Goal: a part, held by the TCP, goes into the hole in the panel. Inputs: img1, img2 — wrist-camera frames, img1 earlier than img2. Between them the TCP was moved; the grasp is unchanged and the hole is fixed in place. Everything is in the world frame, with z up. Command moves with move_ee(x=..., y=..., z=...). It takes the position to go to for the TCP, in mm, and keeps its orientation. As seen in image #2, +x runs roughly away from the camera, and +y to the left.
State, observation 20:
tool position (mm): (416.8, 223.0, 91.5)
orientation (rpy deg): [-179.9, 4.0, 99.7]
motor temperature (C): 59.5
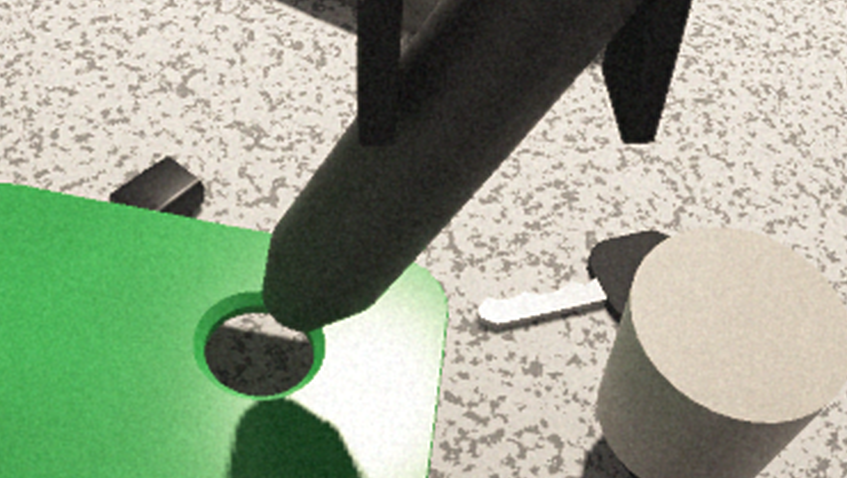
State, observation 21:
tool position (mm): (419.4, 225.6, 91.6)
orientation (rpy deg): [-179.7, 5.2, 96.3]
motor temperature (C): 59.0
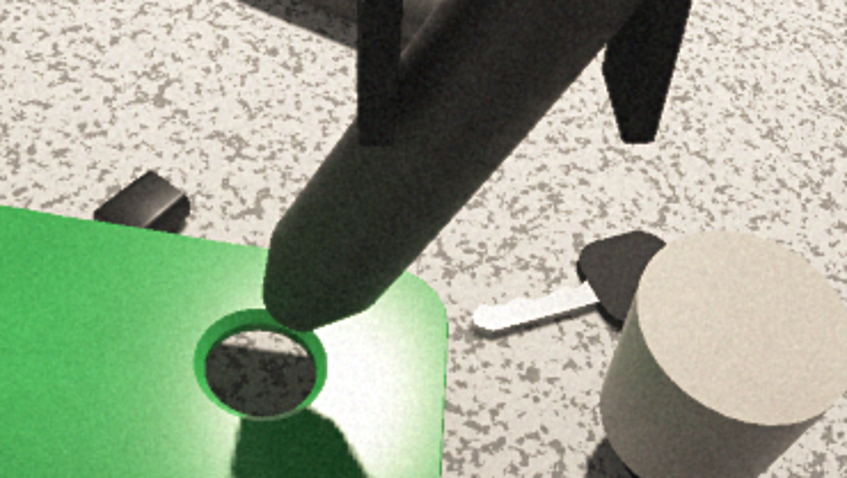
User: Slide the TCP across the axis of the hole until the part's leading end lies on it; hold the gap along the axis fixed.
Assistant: move_ee(x=419.1, y=230.3, z=91.6)
